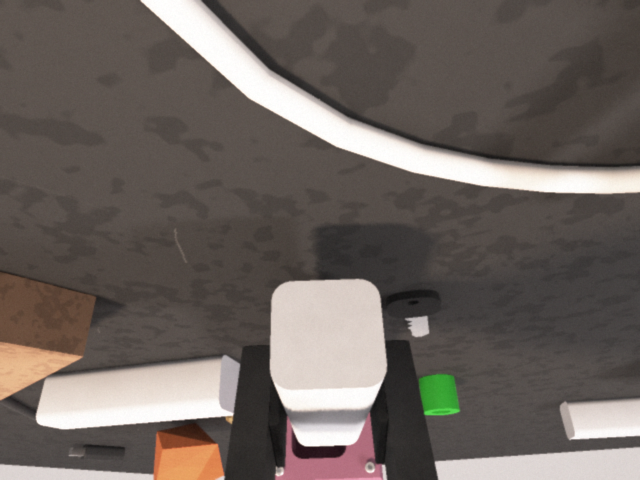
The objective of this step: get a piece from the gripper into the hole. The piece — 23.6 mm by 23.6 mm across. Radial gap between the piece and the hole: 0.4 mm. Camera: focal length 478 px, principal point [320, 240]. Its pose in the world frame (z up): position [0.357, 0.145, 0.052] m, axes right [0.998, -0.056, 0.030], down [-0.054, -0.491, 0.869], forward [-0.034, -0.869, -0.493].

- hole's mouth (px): [318, 428]
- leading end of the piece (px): [327, 411]
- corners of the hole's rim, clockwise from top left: [291, 401], [344, 400], [347, 457], [291, 459]
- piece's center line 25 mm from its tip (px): [327, 398]
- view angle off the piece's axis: 10°
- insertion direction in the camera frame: [0.01, 0.49, 0.87]
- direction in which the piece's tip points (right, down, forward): [0.01, 0.49, 0.87]
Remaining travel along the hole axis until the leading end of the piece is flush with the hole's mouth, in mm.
Unclear from nearly end-on: about 24 to 48 mm. A look from the side would help.
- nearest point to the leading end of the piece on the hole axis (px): [316, 413]
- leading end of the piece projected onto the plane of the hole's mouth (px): [327, 427]
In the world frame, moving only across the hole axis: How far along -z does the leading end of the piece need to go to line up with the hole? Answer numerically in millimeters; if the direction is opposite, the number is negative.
-0.4
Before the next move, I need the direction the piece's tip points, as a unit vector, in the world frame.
[-0.04, -1.00, 0.00]
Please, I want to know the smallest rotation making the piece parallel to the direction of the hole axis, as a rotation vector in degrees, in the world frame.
[0, 0, 0]
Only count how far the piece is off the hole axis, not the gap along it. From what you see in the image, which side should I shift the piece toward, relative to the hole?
The left
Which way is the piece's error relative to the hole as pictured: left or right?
Right
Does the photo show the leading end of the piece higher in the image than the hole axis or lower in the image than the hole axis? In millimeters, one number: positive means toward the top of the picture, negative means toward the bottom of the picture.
0.5
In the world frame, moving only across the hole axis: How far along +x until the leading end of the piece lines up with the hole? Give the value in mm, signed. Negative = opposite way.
-3.9
